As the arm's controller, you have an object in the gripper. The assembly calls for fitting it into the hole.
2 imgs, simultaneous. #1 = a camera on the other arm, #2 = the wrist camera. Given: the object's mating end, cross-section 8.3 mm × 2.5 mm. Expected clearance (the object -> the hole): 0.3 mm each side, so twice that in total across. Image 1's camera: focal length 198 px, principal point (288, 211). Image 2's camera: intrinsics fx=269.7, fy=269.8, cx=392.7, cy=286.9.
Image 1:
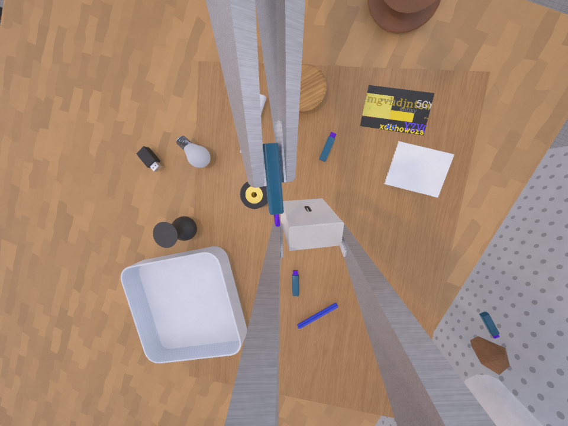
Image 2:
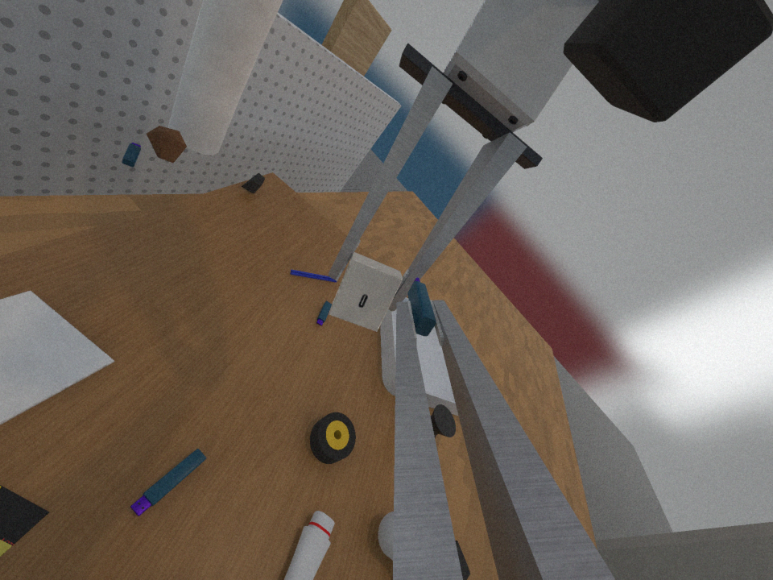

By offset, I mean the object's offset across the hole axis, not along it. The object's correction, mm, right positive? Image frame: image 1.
18.1 mm
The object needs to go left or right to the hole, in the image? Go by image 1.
Right
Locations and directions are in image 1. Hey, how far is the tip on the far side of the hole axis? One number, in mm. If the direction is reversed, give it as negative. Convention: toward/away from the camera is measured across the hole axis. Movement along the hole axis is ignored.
-27.7
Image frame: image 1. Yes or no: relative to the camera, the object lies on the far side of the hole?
No
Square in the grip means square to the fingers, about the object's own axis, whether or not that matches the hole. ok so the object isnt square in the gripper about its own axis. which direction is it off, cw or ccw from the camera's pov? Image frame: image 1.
cw
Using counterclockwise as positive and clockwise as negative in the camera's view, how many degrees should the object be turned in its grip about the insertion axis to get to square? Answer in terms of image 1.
+26°
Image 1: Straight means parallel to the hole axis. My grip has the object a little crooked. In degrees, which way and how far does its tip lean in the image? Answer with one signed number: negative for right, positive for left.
-4°
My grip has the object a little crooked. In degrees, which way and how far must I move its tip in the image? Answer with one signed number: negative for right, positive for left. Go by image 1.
4°
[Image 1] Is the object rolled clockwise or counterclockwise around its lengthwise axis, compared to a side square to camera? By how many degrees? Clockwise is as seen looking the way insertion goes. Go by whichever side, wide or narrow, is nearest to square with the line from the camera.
Unclear from this view: probably between 1° clockwise and 30° counterclockwise. A closer look or another angle would help.
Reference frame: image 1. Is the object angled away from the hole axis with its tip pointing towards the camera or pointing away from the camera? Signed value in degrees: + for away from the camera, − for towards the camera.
-8
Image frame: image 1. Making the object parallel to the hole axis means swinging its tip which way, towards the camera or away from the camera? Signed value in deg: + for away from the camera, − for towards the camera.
8
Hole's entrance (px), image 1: (307, 208)
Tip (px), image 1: (277, 224)
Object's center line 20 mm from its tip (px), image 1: (273, 187)
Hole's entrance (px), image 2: (363, 301)
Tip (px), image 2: (415, 283)
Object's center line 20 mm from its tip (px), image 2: (419, 301)
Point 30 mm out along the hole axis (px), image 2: (361, 325)
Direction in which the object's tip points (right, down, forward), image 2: [-0.04, -0.50, 0.86]
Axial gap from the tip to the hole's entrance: 3.6 mm
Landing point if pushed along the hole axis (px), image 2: (414, 281)
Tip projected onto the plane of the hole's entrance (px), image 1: (277, 229)
